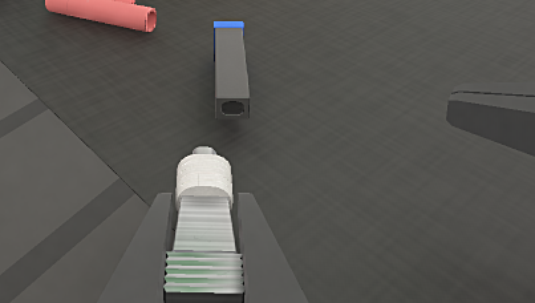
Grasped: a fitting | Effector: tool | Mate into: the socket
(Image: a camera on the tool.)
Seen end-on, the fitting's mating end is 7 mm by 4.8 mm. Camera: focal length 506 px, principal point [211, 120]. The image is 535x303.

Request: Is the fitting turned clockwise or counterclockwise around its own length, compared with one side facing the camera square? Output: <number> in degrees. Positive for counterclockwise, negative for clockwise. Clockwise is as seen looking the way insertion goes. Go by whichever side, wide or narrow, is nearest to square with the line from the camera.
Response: -2
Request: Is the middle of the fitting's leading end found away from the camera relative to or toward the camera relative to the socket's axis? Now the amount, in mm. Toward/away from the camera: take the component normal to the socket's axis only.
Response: Toward, 1.0 mm
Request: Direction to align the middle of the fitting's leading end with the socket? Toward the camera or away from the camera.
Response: Away
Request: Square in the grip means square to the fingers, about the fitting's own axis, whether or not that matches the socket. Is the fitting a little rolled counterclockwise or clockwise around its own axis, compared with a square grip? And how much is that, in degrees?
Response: Clockwise, 3 degrees
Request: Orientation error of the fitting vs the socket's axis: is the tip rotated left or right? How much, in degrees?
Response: Left, 1 degree
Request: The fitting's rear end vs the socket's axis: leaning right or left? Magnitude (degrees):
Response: Right, 1 degree
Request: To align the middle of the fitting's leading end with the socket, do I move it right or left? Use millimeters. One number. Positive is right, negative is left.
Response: 9.4
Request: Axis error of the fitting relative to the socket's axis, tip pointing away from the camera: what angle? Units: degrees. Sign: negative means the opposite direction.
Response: 3
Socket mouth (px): [232, 108]
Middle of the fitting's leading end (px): [204, 153]
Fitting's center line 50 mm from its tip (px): [204, 292]
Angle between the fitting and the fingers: 8 degrees
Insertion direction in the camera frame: [0.00, -0.60, 0.80]
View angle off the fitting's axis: 38 degrees
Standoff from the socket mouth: 23.9 mm
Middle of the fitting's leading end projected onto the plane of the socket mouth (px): [204, 106]
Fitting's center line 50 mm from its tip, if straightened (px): [201, 300]
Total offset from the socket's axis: 9.4 mm
